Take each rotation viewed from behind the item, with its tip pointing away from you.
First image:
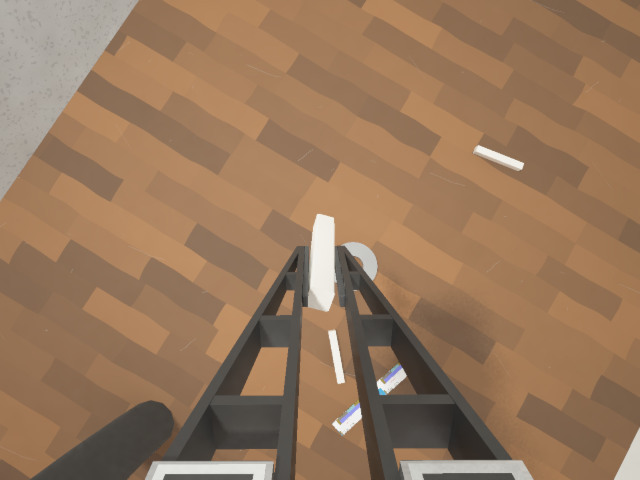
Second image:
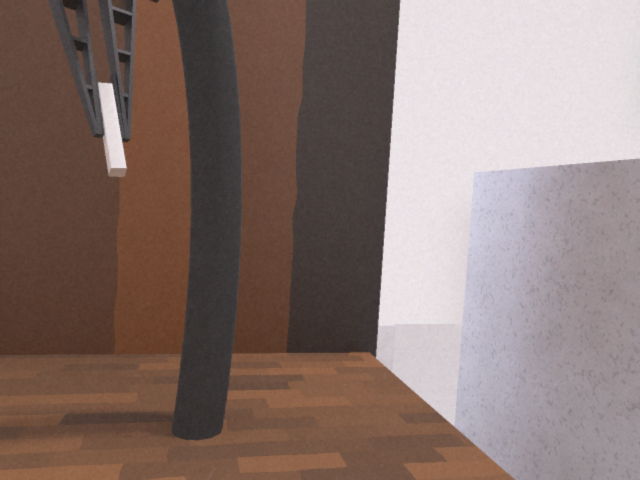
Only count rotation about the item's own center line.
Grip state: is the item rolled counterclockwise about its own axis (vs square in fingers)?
No
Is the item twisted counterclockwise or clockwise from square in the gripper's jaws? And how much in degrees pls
Clockwise, 15.5 degrees
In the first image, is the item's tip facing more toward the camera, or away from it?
Away
